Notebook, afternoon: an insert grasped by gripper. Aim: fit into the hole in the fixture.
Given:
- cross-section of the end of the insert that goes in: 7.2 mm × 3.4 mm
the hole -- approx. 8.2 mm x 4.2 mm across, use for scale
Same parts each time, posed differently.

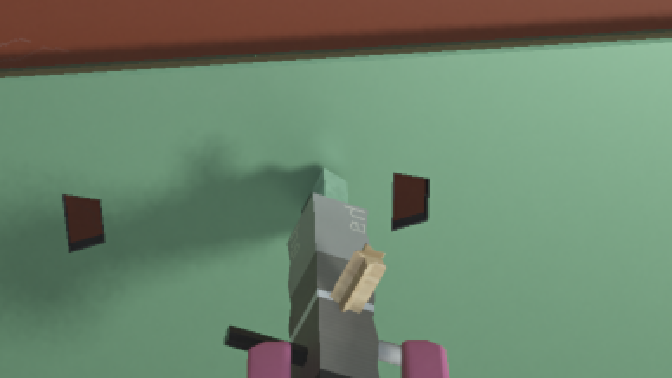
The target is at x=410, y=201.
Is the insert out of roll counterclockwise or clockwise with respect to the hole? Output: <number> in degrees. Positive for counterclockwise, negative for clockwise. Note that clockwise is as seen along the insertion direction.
-23
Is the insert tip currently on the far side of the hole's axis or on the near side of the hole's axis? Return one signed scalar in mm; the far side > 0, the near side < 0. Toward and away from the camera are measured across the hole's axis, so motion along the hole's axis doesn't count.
-4.8
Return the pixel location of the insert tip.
x=325, y=192

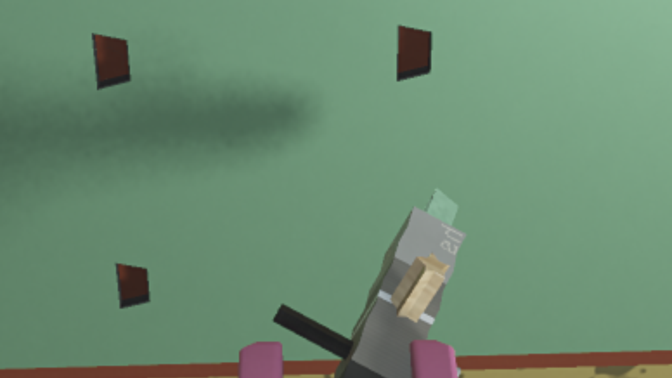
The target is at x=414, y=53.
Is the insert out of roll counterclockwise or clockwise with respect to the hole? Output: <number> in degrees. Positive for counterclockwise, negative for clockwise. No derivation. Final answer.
-24
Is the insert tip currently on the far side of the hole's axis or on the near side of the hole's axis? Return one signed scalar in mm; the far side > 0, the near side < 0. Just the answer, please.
7.6
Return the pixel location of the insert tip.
x=436, y=214

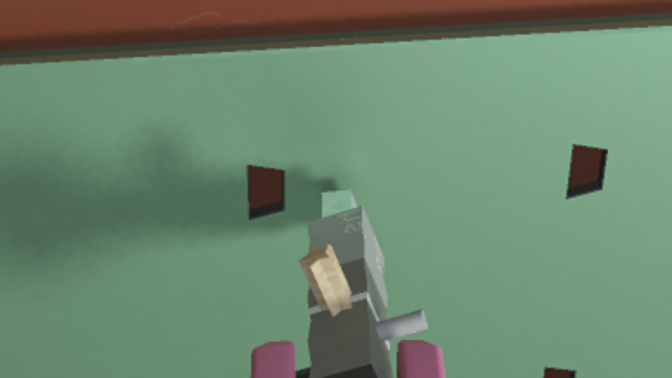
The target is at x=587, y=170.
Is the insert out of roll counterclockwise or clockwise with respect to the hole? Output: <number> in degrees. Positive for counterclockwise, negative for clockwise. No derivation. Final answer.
19
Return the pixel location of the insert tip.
x=344, y=210

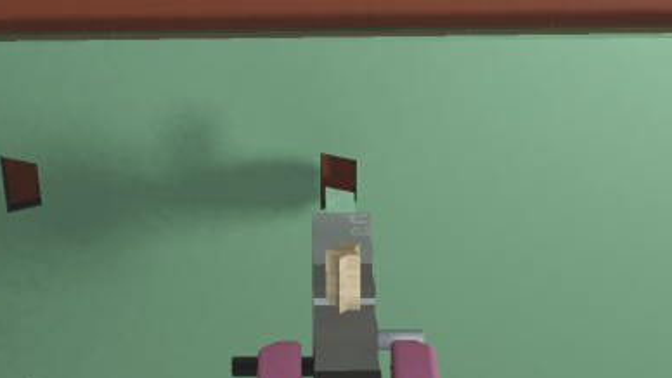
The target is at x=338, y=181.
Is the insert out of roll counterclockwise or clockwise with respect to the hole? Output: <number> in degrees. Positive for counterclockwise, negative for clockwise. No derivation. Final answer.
0
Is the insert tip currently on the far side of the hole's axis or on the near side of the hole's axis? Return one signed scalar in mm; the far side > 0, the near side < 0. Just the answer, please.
0.0
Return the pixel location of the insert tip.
x=339, y=210

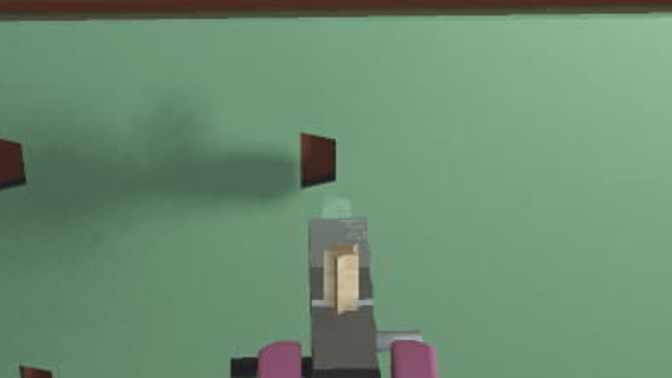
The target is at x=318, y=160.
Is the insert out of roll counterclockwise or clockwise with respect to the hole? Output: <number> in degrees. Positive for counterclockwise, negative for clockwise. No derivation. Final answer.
0
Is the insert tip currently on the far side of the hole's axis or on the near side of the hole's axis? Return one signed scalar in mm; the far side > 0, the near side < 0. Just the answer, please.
1.8
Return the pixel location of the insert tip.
x=336, y=218

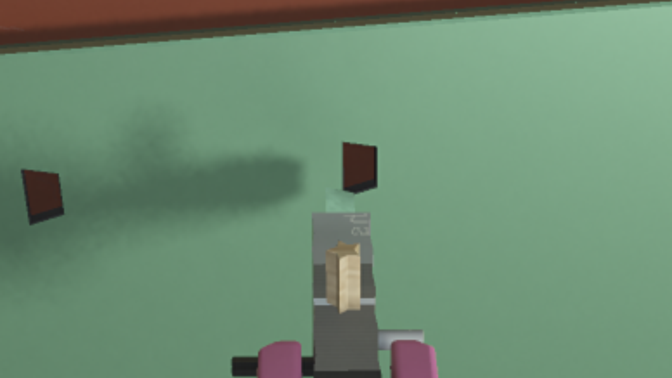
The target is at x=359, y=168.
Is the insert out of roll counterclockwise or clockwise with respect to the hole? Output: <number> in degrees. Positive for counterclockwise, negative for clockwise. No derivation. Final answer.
-1
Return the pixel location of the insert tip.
x=339, y=210

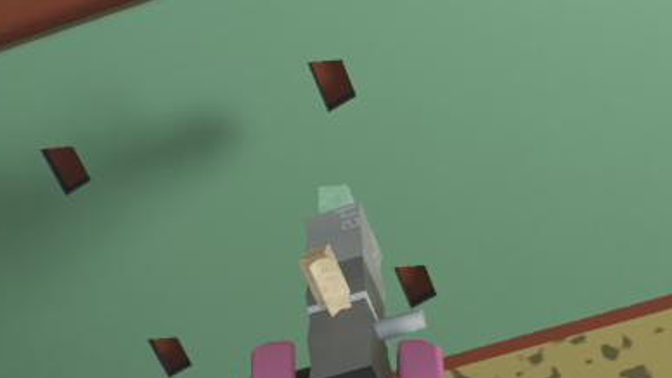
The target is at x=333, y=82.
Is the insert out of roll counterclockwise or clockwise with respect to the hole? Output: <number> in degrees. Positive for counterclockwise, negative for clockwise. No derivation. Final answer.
0
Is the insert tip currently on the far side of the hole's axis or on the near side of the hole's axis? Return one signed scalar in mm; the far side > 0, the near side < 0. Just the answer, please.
0.3
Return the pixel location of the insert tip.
x=341, y=204
